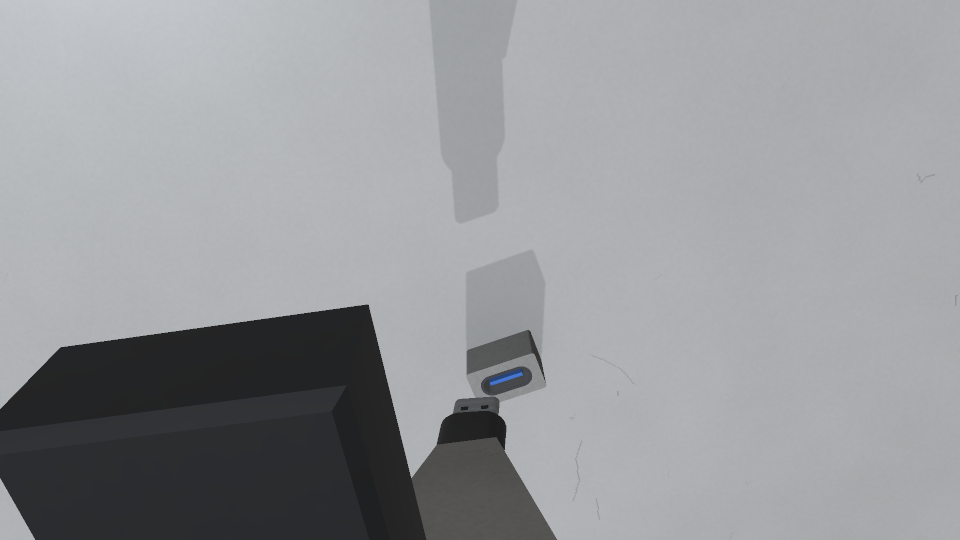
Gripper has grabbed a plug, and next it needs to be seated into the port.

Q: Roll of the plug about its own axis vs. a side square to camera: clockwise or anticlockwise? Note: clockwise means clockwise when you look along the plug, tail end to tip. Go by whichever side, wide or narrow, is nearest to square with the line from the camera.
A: Anticlockwise
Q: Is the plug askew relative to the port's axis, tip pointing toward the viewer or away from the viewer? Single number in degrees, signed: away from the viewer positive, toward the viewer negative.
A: -3
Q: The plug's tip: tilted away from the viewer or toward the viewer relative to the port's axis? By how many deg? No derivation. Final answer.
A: Toward, 3 deg
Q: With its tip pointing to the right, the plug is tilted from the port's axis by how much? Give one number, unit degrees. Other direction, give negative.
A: 6
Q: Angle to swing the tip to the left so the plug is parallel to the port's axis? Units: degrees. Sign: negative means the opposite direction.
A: 6
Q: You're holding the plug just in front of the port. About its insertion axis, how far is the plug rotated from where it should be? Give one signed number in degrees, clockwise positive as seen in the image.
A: +12°
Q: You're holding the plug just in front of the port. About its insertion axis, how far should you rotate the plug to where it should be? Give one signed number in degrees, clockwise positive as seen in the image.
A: -12°
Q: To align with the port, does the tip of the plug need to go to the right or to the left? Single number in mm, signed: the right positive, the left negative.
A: 6
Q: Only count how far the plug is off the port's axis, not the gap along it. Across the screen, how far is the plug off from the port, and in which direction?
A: 6 mm to the left
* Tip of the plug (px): [477, 402]
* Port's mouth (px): [506, 381]
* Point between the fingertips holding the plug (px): [473, 471]
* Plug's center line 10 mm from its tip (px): [472, 437]
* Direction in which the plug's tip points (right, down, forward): [0.10, -0.43, 0.90]
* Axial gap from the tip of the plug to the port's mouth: 8 mm
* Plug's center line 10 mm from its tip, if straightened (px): [478, 434]
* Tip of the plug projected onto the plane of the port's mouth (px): [476, 381]
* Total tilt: 7 deg
